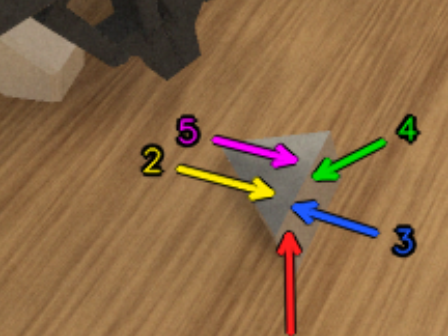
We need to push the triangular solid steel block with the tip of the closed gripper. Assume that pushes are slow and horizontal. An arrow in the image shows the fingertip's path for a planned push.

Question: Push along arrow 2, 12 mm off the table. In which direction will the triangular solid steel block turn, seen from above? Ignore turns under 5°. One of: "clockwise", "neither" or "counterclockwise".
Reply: clockwise
